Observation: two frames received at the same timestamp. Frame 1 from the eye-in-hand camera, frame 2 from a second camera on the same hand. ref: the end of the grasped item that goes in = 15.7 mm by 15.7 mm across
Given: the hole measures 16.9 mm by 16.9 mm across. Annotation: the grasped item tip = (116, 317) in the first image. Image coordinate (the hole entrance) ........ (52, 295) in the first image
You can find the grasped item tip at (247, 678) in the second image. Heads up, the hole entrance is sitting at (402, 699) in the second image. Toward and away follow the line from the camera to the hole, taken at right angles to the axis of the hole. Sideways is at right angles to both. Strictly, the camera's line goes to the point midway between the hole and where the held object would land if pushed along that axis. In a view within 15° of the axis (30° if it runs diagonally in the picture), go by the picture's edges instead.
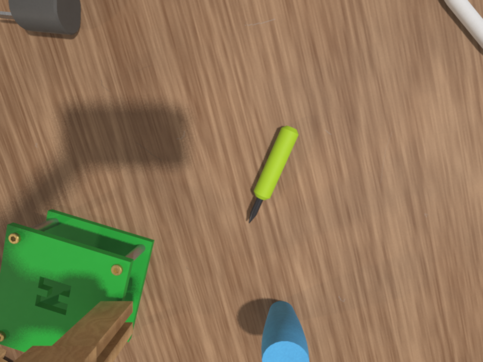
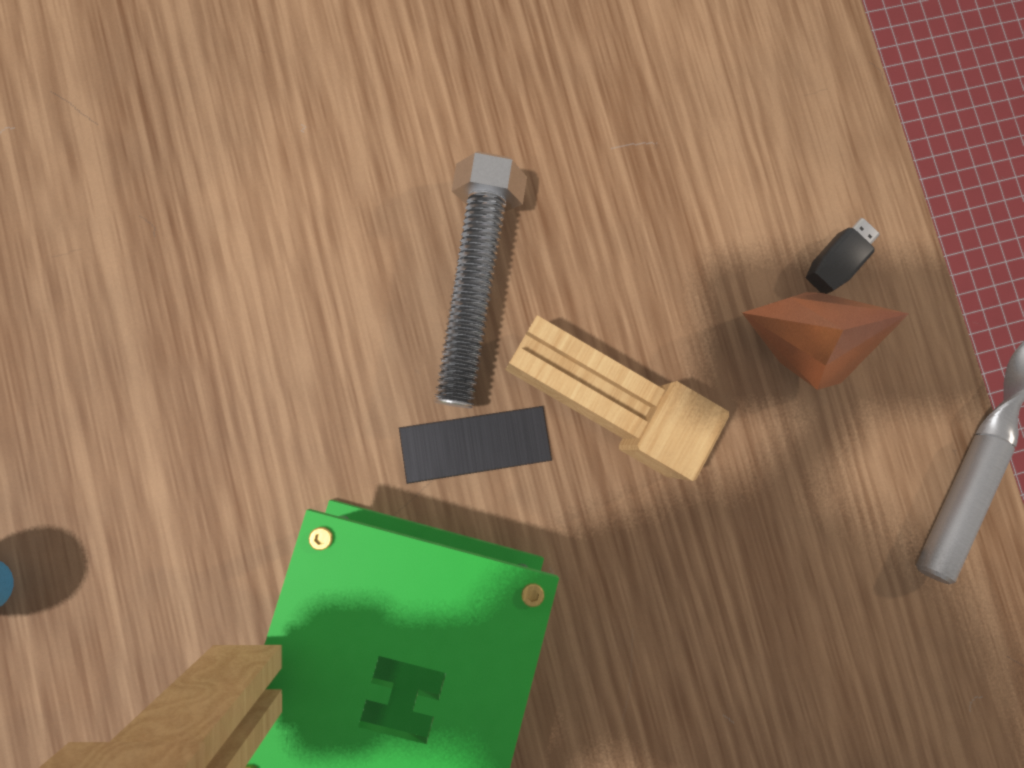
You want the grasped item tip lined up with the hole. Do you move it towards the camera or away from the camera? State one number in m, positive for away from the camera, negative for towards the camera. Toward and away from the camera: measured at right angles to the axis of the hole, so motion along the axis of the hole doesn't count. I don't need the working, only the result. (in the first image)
0.0207
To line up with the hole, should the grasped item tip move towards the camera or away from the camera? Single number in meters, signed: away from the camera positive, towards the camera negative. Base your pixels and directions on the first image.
0.0207
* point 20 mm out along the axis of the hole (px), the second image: (394, 738)
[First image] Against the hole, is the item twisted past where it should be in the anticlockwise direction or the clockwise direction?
anticlockwise
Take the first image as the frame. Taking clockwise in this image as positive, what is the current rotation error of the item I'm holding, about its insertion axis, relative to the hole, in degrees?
-16°
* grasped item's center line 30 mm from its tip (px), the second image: (179, 759)
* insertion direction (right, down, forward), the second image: [-0.09, 0.10, 0.99]
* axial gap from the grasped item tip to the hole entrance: 0.0036 m
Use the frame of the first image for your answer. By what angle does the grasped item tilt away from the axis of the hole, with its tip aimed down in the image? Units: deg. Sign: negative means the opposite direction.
2
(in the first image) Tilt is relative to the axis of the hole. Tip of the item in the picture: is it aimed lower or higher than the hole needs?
lower
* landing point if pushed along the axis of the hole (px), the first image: (120, 312)
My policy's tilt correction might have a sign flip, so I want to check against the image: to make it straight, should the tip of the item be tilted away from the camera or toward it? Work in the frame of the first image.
The tip should be tilted toward the camera.
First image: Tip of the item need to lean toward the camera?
Yes
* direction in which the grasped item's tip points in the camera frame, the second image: [0.00, -0.03, 1.00]
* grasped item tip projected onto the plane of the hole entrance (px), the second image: (252, 672)
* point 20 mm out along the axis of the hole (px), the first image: (20, 320)
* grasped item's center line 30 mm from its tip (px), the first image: (84, 354)
